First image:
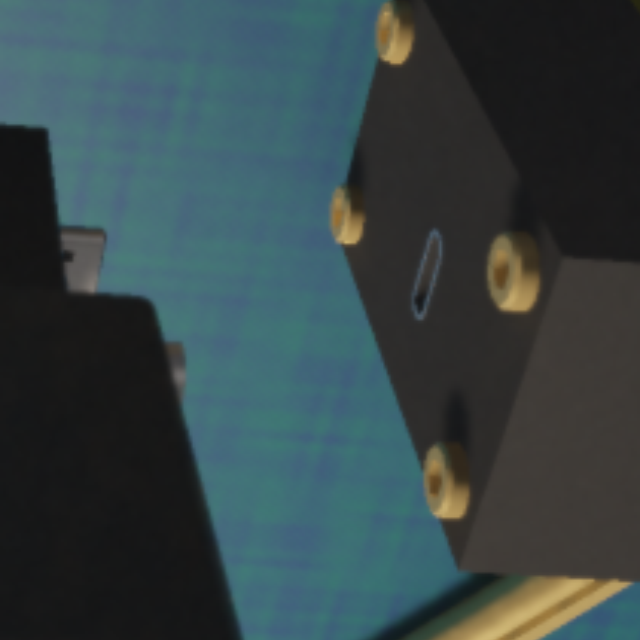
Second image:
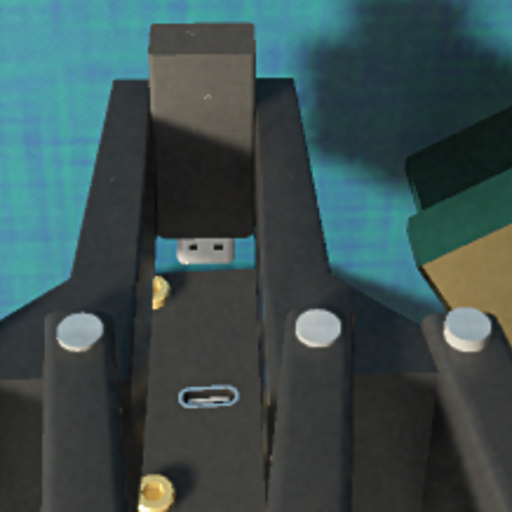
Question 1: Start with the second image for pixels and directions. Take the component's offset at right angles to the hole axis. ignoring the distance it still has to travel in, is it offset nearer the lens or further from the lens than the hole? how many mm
nearer the lens, 2.5 mm
